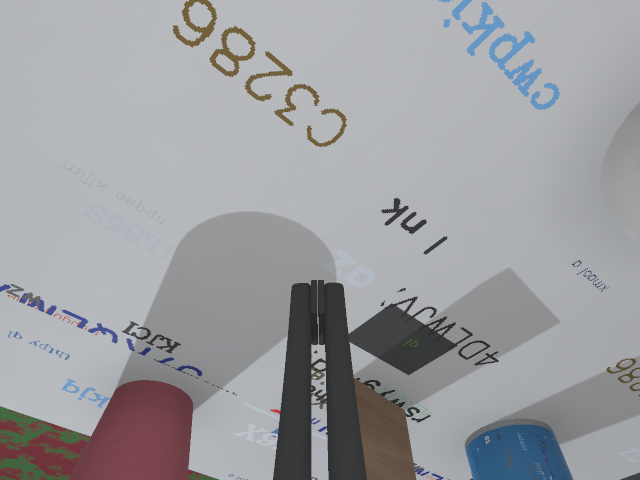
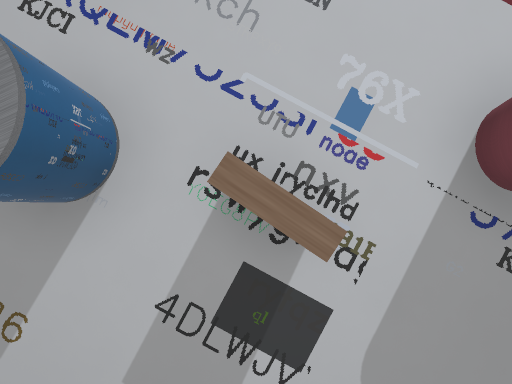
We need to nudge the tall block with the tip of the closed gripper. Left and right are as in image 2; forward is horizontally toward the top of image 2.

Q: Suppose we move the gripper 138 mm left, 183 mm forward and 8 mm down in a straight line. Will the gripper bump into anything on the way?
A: No.
